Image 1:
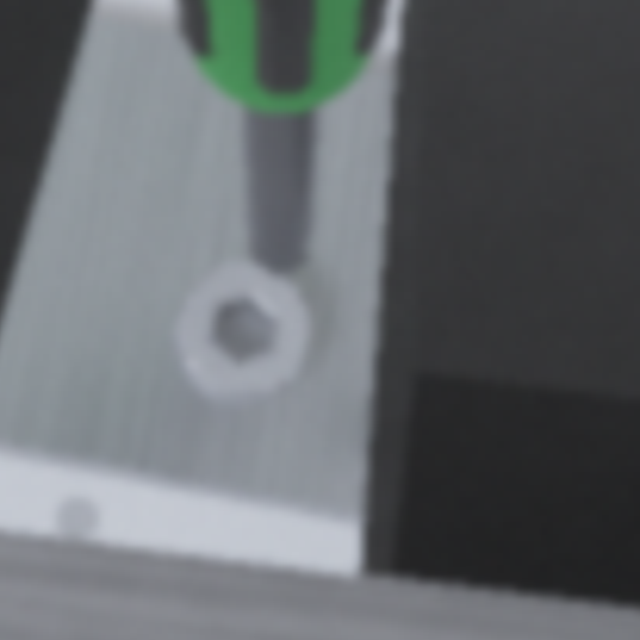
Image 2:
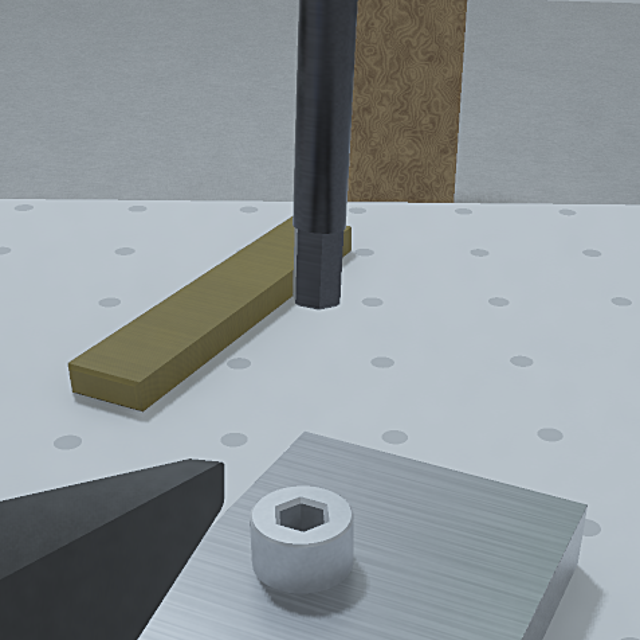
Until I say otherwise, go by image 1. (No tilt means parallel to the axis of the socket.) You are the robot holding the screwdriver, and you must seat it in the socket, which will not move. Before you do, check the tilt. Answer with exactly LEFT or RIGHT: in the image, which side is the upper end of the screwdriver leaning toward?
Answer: LEFT
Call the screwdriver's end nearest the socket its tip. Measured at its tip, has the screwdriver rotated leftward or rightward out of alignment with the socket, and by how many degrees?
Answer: Rightward, 6°
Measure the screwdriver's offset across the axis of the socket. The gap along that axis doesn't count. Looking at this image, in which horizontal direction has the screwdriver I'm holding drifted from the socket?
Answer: To the right.
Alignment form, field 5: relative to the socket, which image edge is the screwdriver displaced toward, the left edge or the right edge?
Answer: Right edge
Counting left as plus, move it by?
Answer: 1 mm
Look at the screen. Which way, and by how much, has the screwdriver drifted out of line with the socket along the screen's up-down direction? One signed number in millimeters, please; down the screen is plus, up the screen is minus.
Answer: -3 mm
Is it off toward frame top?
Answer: Yes
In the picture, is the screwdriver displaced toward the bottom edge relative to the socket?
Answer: No
